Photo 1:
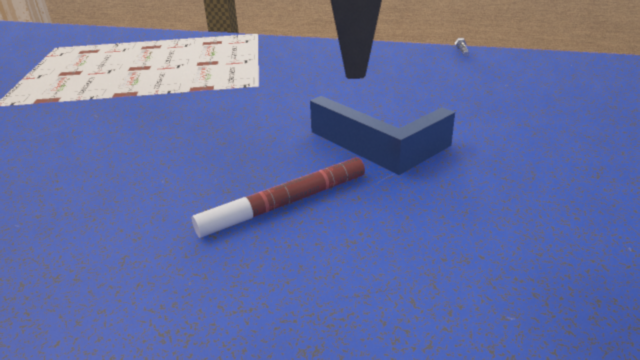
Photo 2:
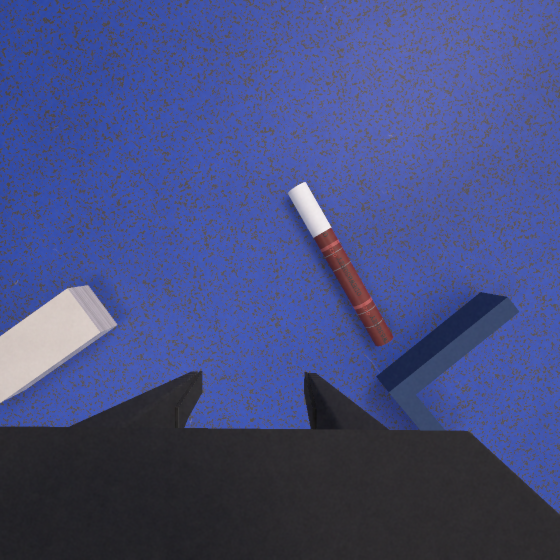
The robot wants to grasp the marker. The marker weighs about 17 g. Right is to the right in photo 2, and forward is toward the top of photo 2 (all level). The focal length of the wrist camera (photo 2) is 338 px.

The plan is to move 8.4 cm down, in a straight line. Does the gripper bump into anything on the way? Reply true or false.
false
